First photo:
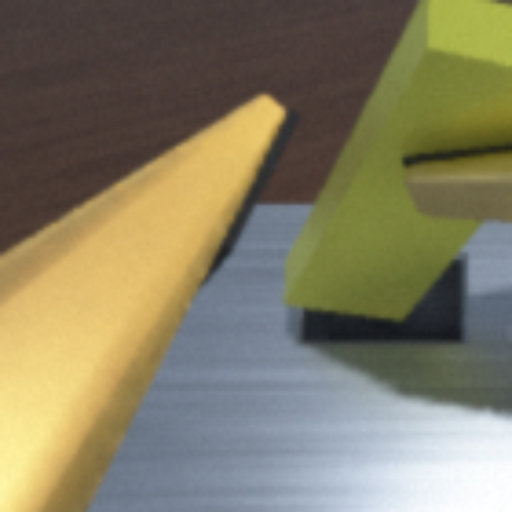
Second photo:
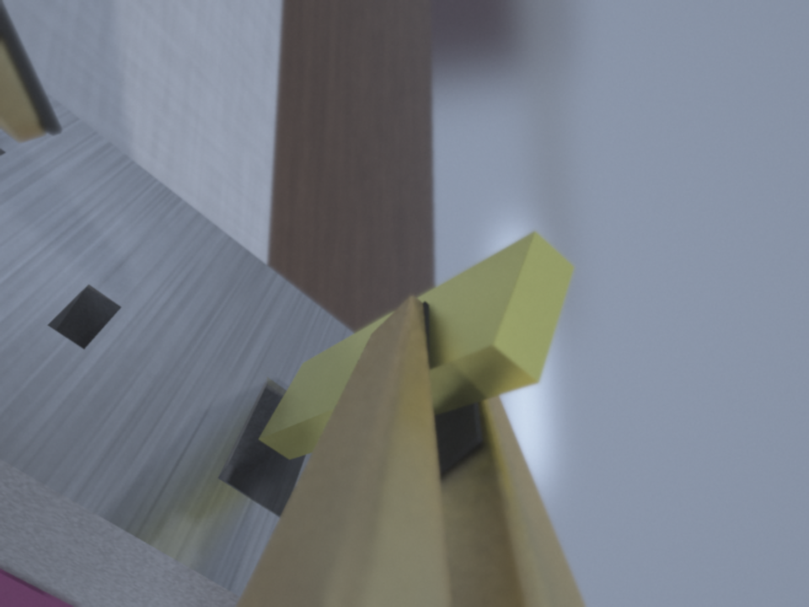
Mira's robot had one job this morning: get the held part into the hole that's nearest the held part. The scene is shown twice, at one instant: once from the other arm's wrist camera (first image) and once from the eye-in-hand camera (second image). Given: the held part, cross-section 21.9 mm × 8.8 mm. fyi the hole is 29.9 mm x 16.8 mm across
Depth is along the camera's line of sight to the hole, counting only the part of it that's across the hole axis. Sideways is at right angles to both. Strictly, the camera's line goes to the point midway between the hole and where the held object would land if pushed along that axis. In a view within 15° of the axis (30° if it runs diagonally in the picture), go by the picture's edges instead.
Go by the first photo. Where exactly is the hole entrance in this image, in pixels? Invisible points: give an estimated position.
[383, 298]
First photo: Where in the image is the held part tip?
[344, 290]
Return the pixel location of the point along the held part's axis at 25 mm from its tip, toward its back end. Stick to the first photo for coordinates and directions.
[383, 231]
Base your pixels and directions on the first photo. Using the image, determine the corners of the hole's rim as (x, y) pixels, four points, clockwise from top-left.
[305, 258], [462, 257], [463, 339], [300, 340]
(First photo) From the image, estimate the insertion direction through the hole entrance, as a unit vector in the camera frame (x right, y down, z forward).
[0.00, 0.42, 0.91]
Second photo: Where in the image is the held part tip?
[296, 409]
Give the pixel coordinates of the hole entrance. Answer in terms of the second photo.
[277, 444]
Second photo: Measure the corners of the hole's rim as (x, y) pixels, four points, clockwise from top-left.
[269, 381], [320, 418], [285, 516], [223, 476]
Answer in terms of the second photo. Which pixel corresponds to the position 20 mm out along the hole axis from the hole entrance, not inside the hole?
[327, 406]
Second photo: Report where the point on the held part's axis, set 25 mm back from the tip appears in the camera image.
[346, 387]
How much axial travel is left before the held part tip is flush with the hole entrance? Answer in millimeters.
7 mm
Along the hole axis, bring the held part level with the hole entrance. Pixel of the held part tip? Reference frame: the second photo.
[280, 421]
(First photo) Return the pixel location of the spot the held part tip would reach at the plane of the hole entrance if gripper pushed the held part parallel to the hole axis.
[348, 305]
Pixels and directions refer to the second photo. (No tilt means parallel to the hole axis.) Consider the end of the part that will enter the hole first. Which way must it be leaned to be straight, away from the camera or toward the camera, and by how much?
Toward the camera, 19°
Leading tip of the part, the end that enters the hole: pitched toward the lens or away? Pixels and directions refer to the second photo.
Away
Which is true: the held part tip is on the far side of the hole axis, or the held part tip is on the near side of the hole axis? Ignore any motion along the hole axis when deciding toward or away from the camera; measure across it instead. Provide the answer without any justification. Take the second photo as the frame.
far side
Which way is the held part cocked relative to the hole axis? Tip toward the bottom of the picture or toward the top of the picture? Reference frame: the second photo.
up
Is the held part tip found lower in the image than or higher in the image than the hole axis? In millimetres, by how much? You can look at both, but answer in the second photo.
4 mm higher
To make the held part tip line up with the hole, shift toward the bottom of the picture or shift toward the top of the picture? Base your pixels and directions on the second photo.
down
